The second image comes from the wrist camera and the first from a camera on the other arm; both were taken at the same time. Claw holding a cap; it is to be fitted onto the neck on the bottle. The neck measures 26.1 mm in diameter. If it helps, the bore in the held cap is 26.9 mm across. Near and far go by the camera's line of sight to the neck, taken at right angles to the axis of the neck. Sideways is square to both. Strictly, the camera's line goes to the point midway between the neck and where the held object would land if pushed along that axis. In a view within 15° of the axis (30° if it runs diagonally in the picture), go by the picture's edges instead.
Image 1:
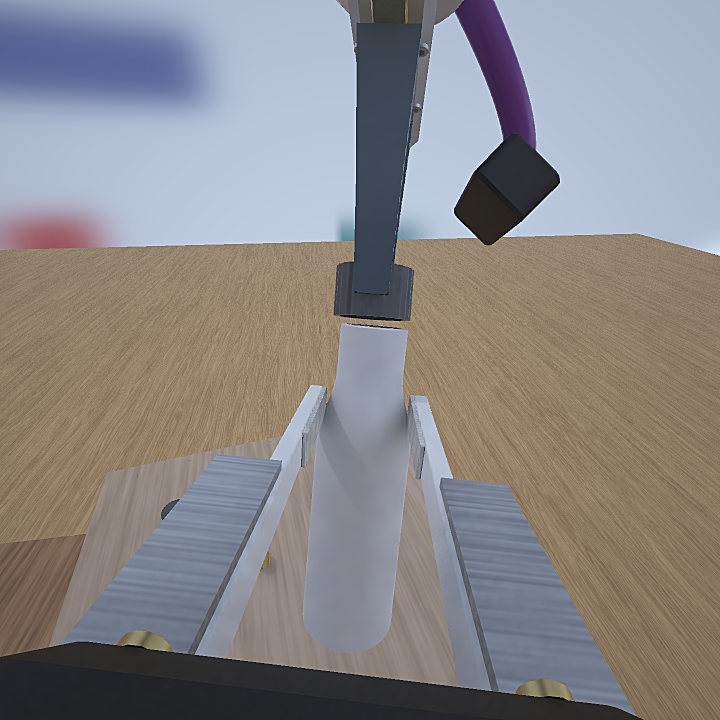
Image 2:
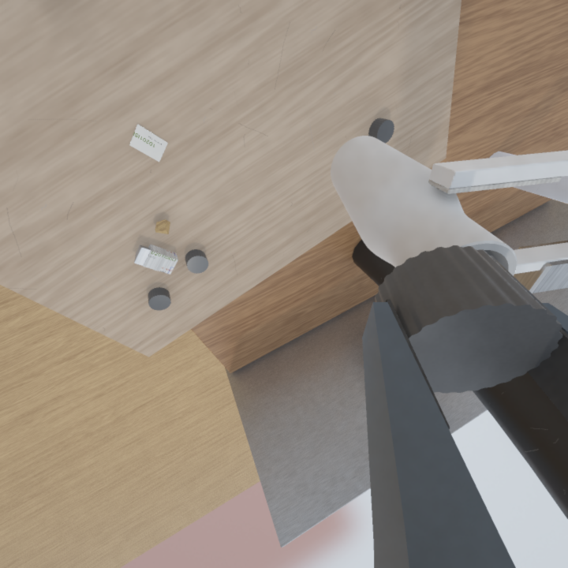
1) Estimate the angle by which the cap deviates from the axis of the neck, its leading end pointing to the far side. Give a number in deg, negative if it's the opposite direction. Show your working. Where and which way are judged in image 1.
If it were straight, the cap would be seen about 90° from end-on
It's seen about 93° from end-on
Its tail end leans 93 - 90 = 3° to the far side, so its leading end points to the near side
Answer: -3
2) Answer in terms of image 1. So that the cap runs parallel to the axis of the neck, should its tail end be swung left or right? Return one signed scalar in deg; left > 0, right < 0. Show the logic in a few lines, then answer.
Leading end at (371, 318)
10 mm back along its center line: (373, 293)
If it were straight, that would be at (374, 293)
The difference has a component of 0.5 px left
At about 2.44 px/mm, that's 0.5 / 2.44 = 0.2 mm
Its tail end leans asin(0.2 / 10) = 1° that way, so its leading end points right
Answer: -1
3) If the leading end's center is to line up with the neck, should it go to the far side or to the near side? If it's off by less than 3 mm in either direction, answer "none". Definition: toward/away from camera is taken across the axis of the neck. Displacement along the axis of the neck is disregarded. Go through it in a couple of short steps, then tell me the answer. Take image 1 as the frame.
Image 1: leading end at (371, 318), neck at (374, 326)
Image 2: leading end at (433, 295), neck at (465, 283)
Let g be the gap along the axis, d the offset away from image 1's camera, and s the offset to the right in image 1
s ≈ -1.4 mm
In image 1 it looks 3.3 mm out along the axis: 1.0 g + 0.03 d = 3.3
In image 2 it looks -7.7 mm across the axis (right is positive): -0.68 d + 0.73 s = -7.7
Solving: g = 3.0 mm, d = 9.8 mm
Answer: Near side
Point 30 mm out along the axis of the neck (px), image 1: (382, 246)
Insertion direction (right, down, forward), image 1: [-0.09, 0.99, 0.12]
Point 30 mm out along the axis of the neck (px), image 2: (555, 380)
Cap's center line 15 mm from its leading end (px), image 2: (459, 338)
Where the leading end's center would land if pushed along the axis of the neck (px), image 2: (428, 288)
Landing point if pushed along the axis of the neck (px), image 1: (371, 325)
